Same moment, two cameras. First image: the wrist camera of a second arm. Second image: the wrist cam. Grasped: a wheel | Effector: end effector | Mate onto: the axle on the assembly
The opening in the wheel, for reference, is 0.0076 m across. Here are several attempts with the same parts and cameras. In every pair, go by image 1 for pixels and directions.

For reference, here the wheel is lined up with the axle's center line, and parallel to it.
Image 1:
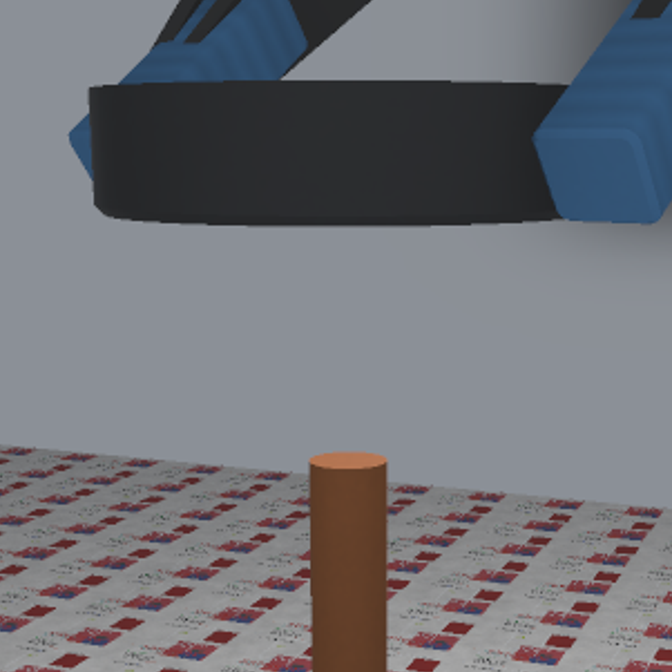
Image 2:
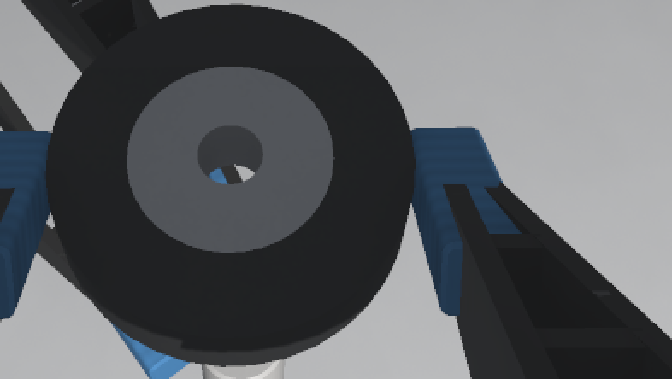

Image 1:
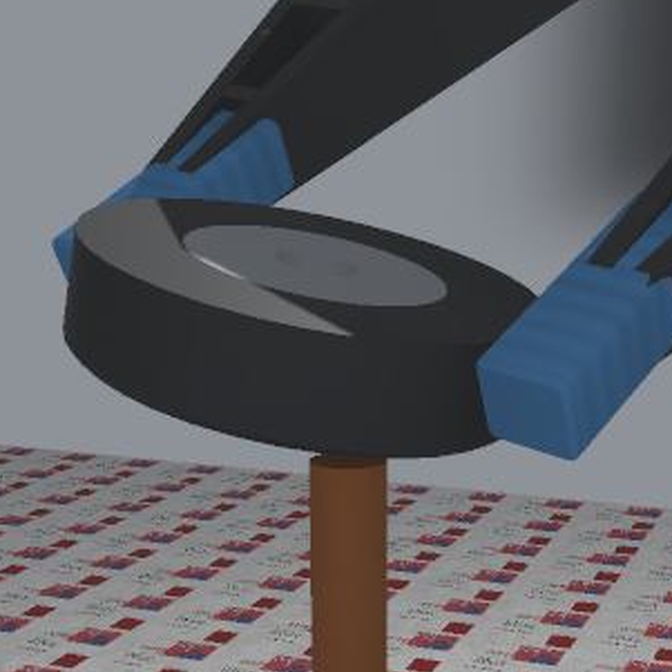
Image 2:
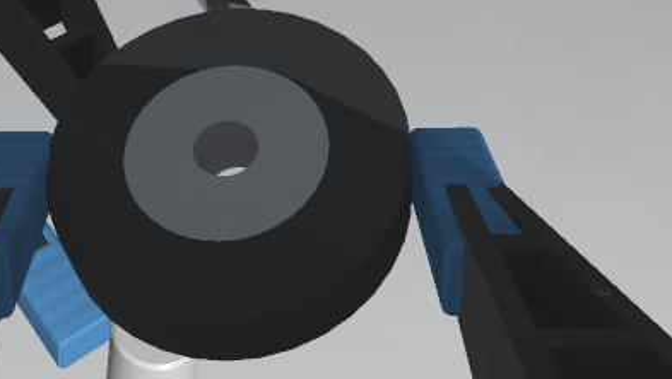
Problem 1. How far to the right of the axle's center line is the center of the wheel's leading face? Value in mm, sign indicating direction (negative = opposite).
-5

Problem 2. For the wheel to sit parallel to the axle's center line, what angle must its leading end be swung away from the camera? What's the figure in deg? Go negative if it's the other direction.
-9

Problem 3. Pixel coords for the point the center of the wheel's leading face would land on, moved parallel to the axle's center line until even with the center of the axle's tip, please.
x=298, y=447

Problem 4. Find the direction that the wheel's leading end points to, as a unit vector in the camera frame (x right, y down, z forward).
[-0.20, 0.90, 0.38]

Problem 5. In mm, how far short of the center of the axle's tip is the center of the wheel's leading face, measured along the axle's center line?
7 mm

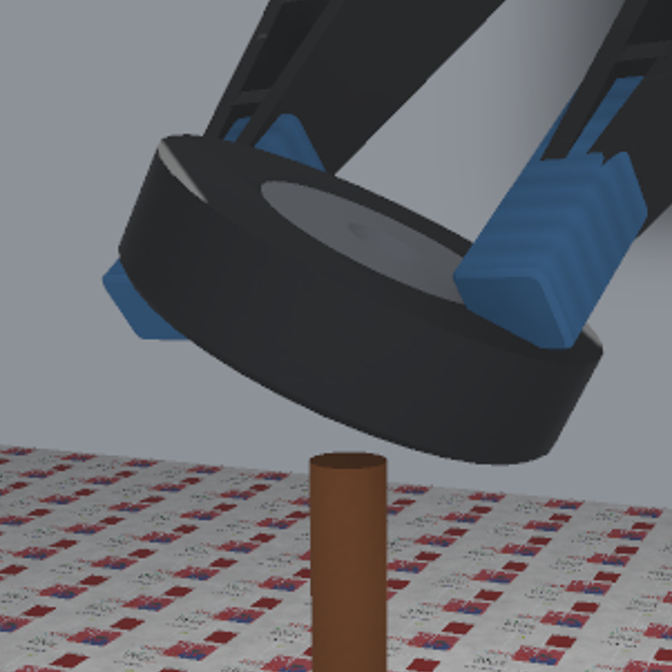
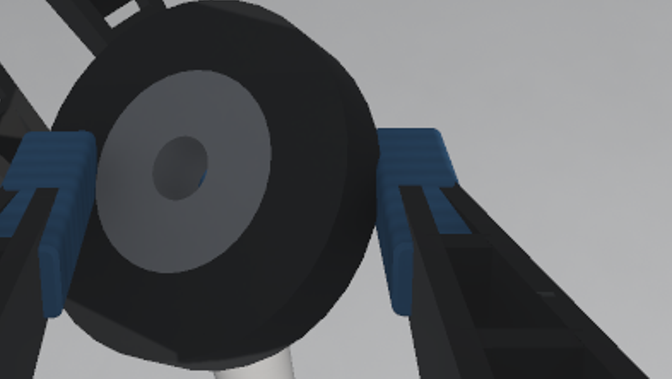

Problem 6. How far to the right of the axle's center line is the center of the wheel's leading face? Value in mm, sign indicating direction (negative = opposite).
-1

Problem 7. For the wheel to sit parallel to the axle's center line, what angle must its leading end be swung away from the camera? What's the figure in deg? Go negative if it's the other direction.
-9

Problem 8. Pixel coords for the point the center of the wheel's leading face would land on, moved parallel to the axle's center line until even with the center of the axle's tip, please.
x=340, y=453

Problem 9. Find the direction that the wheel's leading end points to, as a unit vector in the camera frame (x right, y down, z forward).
[-0.42, 0.84, 0.35]

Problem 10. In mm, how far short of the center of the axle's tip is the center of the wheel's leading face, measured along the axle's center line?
10 mm

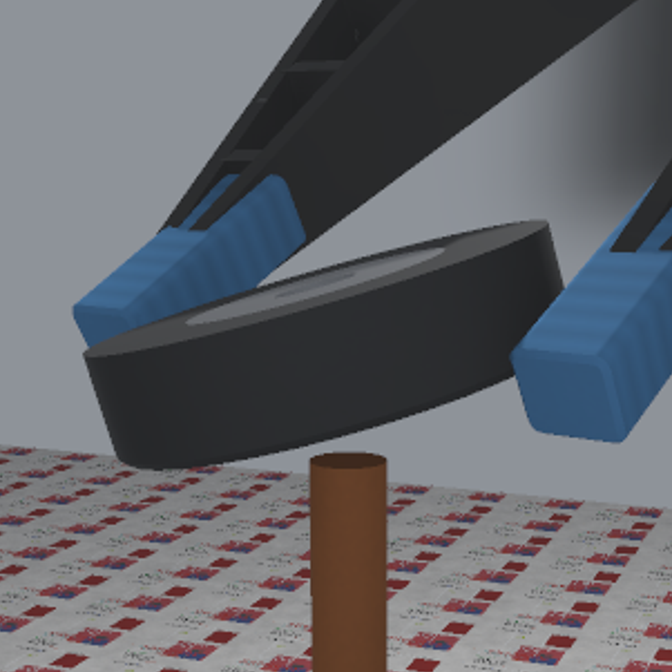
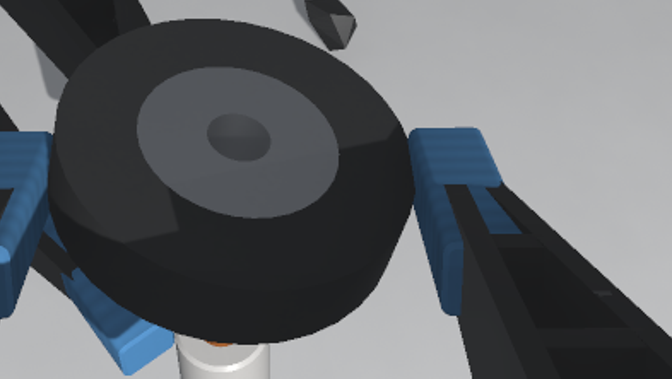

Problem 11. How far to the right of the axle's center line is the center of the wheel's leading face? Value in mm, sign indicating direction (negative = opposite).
0

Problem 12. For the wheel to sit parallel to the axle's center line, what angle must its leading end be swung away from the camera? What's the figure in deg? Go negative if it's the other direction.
1

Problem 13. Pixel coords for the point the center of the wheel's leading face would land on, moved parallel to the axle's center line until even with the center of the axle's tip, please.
x=346, y=454

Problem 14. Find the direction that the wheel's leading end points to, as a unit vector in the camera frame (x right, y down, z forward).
[0.27, 0.94, 0.23]

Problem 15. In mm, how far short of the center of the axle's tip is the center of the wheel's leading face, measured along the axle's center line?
6 mm

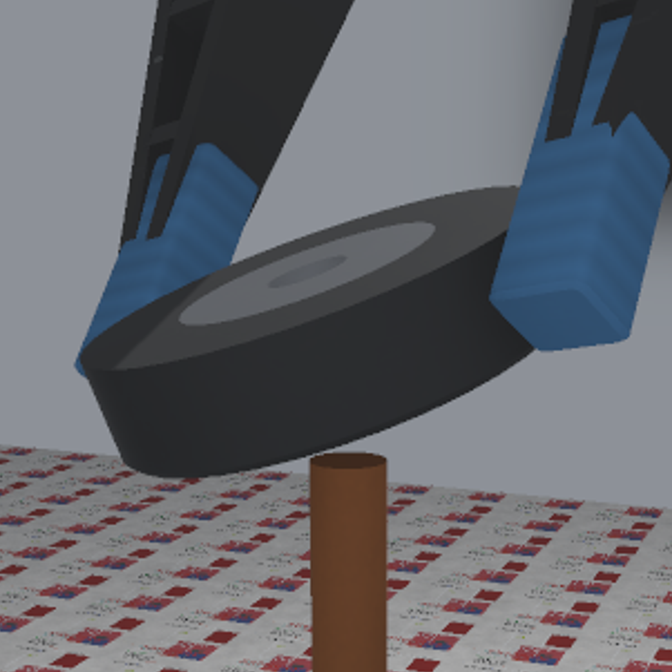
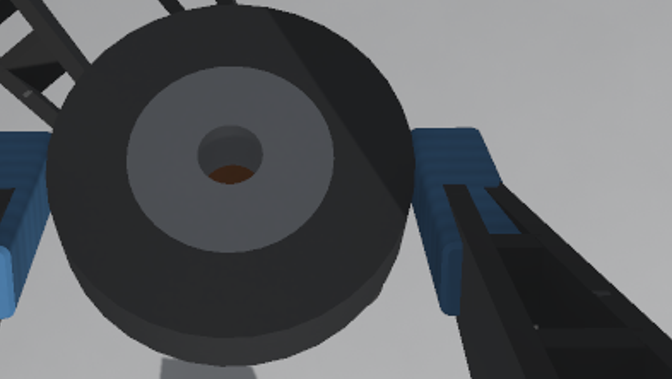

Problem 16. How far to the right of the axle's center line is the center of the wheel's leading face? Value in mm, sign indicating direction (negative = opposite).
0

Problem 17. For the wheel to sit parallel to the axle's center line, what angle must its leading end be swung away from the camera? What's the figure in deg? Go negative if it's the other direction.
-5

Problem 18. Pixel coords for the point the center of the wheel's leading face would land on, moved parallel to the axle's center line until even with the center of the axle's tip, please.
x=345, y=453

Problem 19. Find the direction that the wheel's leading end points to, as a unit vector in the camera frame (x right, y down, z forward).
[0.32, 0.89, 0.33]

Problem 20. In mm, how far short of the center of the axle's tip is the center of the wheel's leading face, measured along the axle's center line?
7 mm
